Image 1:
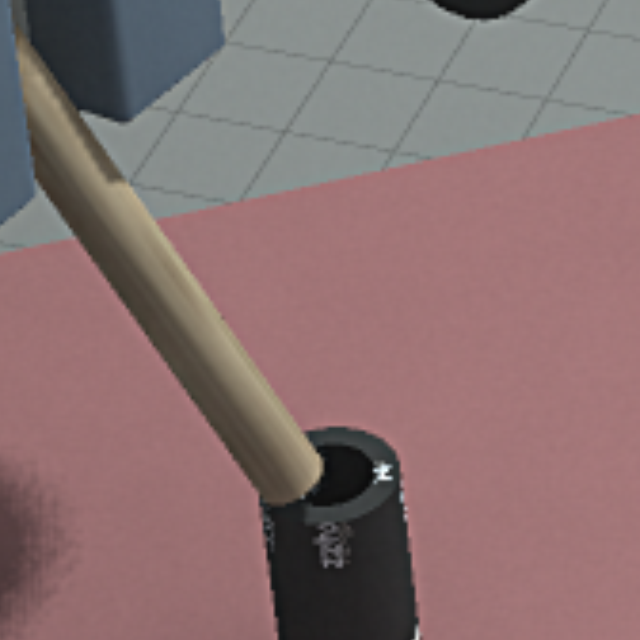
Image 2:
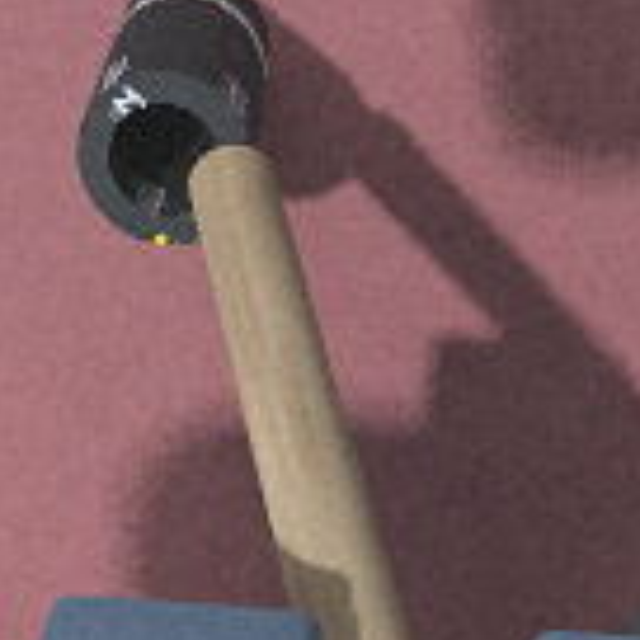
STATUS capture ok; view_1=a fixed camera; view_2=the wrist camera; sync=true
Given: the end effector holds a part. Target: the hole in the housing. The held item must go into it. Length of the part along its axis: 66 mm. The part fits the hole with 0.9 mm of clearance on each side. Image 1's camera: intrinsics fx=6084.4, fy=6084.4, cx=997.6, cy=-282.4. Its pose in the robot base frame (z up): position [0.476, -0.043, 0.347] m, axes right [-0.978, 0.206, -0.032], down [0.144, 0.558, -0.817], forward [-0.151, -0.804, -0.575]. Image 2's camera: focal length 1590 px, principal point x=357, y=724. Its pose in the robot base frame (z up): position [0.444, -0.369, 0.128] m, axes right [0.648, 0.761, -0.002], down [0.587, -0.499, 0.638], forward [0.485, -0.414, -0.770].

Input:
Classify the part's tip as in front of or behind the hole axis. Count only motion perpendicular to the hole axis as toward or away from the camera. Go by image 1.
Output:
In front

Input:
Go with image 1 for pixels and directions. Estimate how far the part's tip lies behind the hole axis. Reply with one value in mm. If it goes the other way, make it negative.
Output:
-3.4

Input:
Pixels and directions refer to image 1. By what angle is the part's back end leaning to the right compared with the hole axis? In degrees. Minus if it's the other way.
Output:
-22

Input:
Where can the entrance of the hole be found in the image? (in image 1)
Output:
x=328, y=475

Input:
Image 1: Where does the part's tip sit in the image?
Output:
x=291, y=478

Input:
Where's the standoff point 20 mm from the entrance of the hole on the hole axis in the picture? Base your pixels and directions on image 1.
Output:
x=303, y=278

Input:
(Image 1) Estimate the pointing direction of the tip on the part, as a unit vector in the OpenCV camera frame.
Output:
[0.39, 0.72, 0.57]

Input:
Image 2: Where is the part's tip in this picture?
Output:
x=232, y=182

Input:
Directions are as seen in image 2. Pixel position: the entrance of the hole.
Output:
x=164, y=160

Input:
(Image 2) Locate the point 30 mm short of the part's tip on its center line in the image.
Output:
x=331, y=554

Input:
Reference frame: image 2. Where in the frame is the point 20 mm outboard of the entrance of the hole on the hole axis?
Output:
x=129, y=296

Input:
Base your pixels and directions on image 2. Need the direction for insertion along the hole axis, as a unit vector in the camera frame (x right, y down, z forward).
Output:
[0.00, -0.64, 0.77]

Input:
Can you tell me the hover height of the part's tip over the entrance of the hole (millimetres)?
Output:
3.3 mm

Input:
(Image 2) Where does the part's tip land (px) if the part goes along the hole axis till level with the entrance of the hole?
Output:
x=235, y=162

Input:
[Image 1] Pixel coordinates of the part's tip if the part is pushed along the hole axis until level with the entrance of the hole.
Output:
x=295, y=509

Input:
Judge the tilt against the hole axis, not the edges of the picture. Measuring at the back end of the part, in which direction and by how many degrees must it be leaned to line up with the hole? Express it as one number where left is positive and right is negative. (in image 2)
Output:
+17°

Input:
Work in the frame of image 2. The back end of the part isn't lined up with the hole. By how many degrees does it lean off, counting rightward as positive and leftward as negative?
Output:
+17°
